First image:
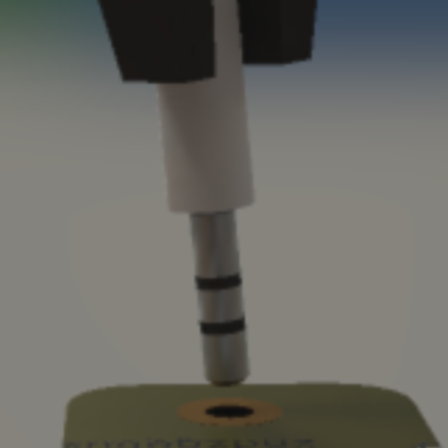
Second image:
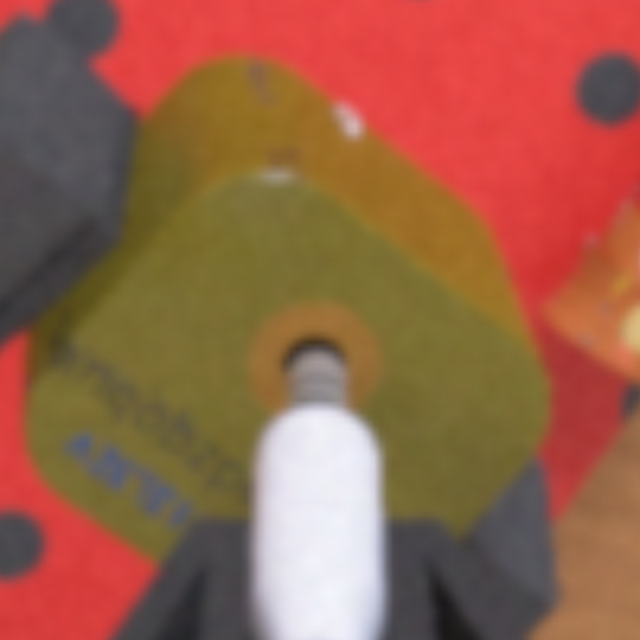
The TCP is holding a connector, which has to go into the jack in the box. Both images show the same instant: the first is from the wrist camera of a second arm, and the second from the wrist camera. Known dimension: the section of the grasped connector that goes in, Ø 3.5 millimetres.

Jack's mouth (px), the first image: (229, 412)
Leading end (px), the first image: (228, 382)
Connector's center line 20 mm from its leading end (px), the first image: (204, 127)
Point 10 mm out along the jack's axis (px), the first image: (231, 285)
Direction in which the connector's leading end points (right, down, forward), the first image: [0.09, 0.98, 0.17]
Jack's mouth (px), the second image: (314, 364)
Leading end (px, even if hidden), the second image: (317, 376)
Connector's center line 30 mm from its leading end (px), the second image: (317, 581)
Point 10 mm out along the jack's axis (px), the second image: (328, 433)
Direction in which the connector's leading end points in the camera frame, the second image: [0.00, -0.29, 0.96]
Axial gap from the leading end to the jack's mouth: 2.3 mm
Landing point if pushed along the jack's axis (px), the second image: (314, 361)
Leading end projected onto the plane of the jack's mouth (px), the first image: (227, 411)
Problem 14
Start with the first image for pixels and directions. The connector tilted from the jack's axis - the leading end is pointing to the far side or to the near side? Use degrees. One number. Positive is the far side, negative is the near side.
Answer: 1
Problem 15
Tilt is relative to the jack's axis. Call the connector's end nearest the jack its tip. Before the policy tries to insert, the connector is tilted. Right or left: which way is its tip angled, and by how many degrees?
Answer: Right, 6 degrees
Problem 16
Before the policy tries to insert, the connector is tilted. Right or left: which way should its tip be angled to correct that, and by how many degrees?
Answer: Left, 6 degrees
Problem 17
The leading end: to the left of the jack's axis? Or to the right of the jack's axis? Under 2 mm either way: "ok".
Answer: ok
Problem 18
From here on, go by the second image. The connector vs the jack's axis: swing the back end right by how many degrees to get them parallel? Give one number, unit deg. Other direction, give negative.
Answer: 4
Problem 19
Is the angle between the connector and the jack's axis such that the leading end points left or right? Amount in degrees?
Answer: Right, 4°
